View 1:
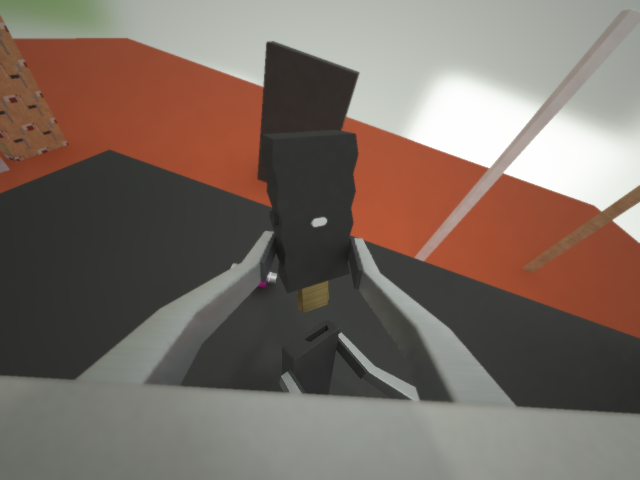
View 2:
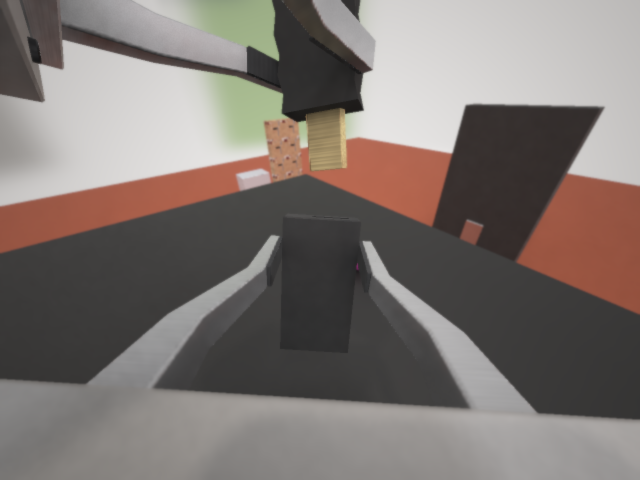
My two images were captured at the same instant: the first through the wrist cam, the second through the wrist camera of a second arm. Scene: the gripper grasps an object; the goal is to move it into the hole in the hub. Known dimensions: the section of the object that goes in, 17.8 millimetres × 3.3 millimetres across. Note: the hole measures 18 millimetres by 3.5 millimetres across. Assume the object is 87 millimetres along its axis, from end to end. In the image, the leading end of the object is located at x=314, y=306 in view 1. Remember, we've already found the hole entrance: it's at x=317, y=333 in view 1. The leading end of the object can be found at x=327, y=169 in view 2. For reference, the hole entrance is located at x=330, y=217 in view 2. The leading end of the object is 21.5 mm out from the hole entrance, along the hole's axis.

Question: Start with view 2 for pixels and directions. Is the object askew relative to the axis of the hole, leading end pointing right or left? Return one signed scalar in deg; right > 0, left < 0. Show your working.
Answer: Leading end at x=327, y=169
30 mm back along its center line: x=322, y=95
If it were straight, that would be at x=331, y=95
The difference has a component of 9.2 px left
At about 2.36 px/mm, that's 9.2 / 2.36 = 3.9 mm
Its tail end leans asin(3.9 / 30) = 7° that way, so its leading end points right
So: 7
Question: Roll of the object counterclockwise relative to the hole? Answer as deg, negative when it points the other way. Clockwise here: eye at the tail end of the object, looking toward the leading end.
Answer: -18
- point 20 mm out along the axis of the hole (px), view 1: x=320, y=308
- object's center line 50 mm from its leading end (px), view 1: x=312, y=226
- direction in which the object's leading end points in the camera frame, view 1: [0.01, 0.86, 0.52]
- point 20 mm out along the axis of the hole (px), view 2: x=333, y=173
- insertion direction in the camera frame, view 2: [-0.06, 0.97, 0.23]
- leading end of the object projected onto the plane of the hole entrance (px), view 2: x=324, y=216
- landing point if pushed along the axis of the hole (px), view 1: x=312, y=334
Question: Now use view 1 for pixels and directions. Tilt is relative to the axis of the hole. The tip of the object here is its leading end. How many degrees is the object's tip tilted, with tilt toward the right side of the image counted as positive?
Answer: 5°
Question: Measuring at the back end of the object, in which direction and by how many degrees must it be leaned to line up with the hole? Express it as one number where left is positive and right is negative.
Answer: -5°
